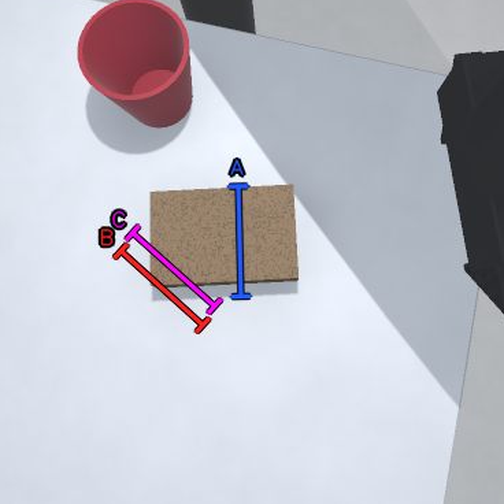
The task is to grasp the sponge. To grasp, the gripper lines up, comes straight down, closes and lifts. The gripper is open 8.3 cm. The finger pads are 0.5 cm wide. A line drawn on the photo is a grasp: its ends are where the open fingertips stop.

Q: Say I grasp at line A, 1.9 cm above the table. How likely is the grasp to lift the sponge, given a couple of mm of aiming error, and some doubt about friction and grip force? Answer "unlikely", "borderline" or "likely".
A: likely
